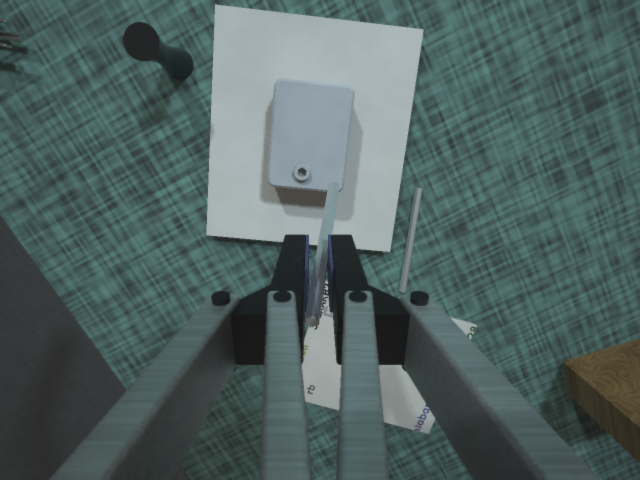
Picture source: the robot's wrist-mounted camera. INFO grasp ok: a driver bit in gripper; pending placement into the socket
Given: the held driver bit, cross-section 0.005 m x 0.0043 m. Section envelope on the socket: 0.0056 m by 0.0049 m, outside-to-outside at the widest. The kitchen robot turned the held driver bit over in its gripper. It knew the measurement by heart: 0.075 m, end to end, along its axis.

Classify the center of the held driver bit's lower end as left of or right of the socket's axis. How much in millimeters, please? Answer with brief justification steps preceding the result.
Tip at (333, 185), socket at (301, 172)
Gap along the axis ≈ 57.7 mm
Pushed straight in, it lands at (326, 174)
Its miss has a component of 24.4 px right
Scale that way ≈ 1.75 px/mm
Offset = 24.4 / 1.75 = 13.9 mm
So: right, 13.9 mm
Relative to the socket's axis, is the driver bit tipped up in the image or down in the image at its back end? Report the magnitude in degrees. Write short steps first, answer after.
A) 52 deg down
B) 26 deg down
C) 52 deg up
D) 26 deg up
Tip at (333, 185)
50 mm back along its center line: (321, 264)
If it were straight, that would be at (345, 203)
The difference has a component of 64.0 px down in the image
At about 2.96 px/mm, that's 64.0 / 2.96 = 21.6 mm
Its back end leans asin(21.6 / 50) = 26° that way, so its tip points up in the image
So: B
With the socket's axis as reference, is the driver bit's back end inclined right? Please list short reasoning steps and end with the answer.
Tip at (333, 185)
50 mm back along its center line: (321, 264)
If it were straight, that would be at (345, 203)
The difference has a component of 22.3 px left
At about 3.03 px/mm, that's 22.3 / 3.03 = 7.4 mm
Its back end leans asin(7.4 / 50) = 9° that way, so its tip points right
So: no
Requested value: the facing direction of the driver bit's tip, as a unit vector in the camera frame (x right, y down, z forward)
[0.12, -0.64, 0.76]
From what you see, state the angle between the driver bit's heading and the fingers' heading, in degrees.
16 deg
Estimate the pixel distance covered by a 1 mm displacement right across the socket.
1.8
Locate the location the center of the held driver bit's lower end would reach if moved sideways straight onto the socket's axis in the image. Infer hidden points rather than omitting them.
(301, 183)
